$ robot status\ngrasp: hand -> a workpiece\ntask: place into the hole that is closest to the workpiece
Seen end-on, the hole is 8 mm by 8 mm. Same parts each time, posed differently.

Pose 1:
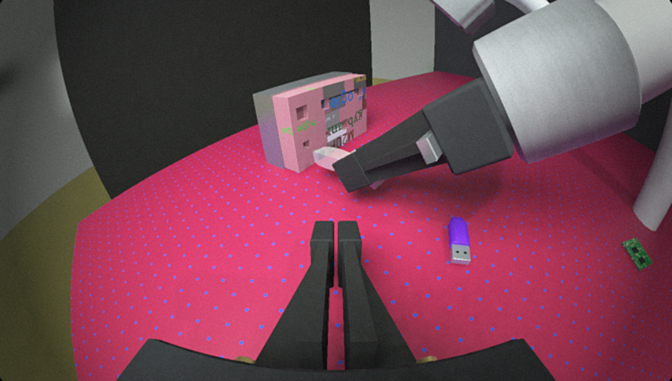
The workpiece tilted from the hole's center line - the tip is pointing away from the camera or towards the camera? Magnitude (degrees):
Away, 2°
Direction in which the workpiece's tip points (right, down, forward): [-0.77, -0.31, 0.56]

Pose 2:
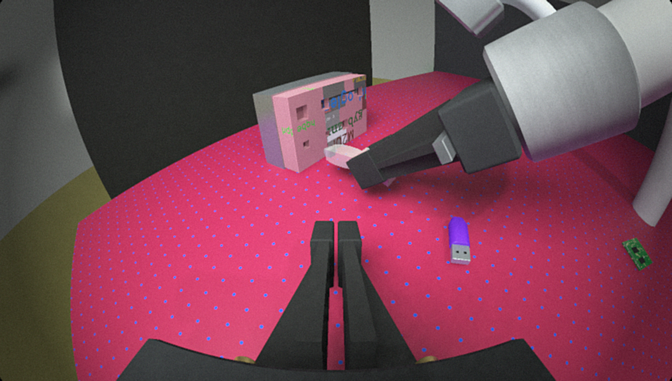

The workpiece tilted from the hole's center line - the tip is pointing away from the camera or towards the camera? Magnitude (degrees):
0°
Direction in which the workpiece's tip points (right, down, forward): [-0.79, -0.32, 0.53]

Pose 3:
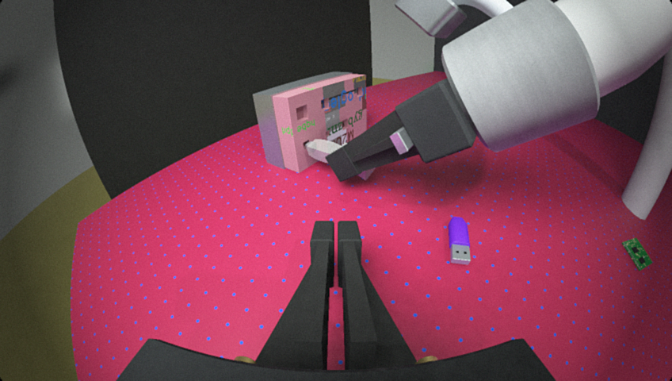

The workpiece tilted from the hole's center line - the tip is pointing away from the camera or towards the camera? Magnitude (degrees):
Towards, 6°
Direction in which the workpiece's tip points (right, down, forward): [-0.83, -0.34, 0.44]

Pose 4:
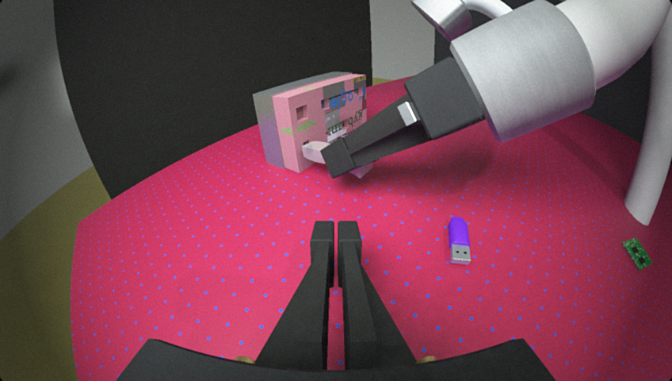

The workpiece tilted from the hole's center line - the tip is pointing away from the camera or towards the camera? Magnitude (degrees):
0°
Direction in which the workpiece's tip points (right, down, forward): [-0.80, -0.28, 0.53]

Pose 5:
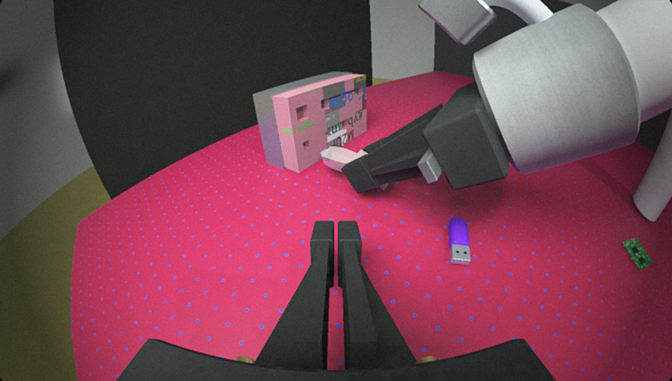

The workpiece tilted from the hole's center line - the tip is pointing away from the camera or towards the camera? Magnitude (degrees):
0°
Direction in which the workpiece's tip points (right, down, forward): [-0.79, -0.32, 0.53]

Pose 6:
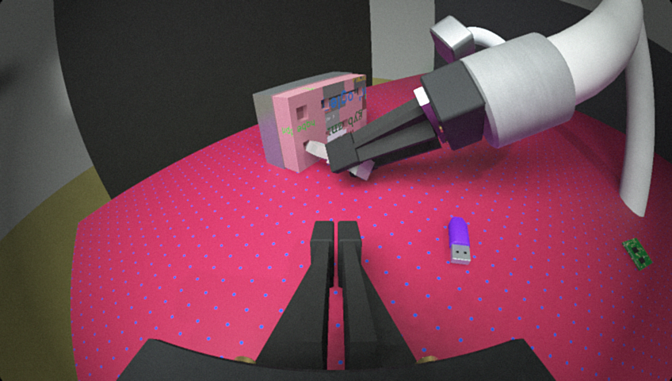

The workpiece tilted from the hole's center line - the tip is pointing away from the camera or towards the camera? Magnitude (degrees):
Away, 4°
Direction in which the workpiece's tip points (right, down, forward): [-0.74, -0.37, 0.57]

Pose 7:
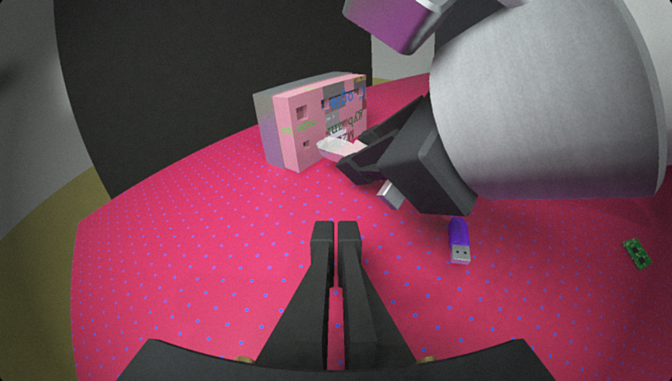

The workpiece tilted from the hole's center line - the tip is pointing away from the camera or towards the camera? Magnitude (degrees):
Towards, 1°
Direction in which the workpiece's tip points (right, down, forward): [-0.80, -0.33, 0.51]
